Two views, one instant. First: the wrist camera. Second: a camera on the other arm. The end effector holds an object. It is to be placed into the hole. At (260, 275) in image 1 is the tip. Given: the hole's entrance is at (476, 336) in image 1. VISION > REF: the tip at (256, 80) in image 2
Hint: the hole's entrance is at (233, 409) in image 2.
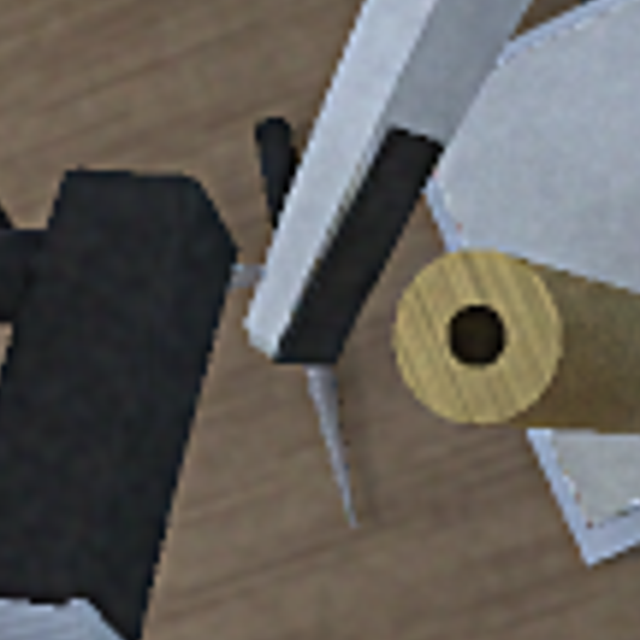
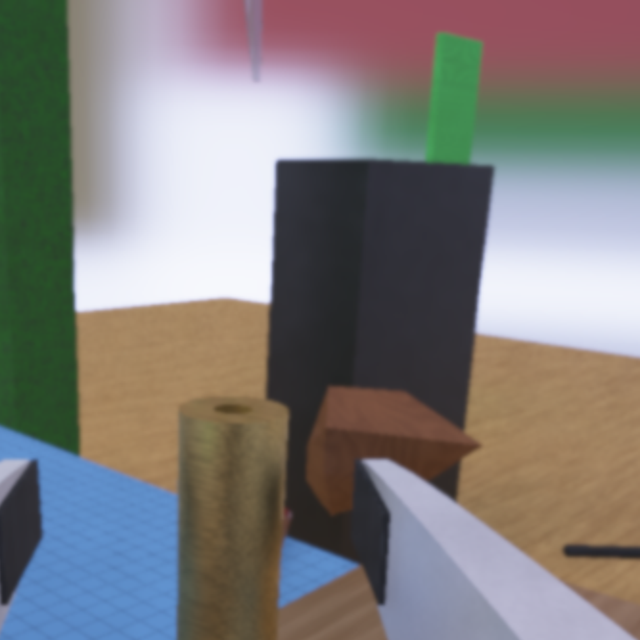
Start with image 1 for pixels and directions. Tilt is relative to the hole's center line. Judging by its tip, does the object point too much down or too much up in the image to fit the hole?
up

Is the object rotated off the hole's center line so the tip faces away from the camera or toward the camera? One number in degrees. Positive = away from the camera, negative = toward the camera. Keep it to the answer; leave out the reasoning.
3

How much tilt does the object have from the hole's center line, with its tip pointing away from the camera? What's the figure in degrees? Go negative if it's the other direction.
3

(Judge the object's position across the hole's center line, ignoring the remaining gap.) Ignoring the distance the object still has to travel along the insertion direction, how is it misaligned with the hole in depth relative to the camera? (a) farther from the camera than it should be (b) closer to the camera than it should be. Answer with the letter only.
a

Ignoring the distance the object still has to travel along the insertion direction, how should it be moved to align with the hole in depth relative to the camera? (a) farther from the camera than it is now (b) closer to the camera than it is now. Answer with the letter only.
b
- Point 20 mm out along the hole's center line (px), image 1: (401, 321)
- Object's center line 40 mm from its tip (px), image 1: (14, 277)
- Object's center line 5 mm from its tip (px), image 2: (255, 41)
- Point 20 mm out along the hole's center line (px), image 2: (236, 278)
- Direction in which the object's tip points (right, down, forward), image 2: [0.06, 0.97, 0.25]
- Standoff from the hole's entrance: 46.8 mm
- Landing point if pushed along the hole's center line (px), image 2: (245, 410)
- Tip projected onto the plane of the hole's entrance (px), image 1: (463, 319)
